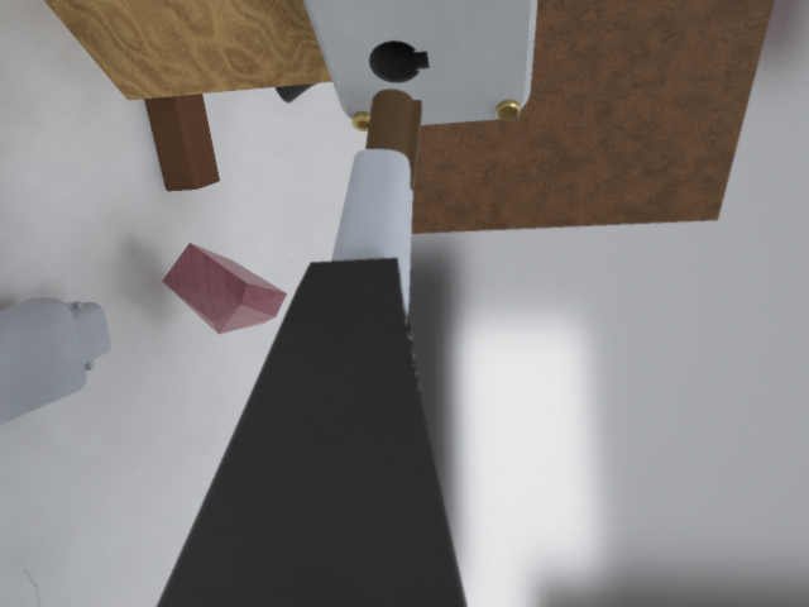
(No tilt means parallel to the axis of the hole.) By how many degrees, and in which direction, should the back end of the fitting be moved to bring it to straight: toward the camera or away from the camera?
6°, toward the camera
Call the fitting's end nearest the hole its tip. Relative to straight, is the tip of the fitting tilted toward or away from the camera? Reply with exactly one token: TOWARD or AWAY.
TOWARD
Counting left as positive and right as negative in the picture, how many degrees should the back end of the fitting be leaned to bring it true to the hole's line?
-3°
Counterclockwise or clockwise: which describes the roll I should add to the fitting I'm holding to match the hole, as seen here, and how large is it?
Counterclockwise, 4°.
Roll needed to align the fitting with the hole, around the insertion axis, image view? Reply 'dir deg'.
ccw 4
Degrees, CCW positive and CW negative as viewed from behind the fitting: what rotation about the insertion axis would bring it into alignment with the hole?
4°
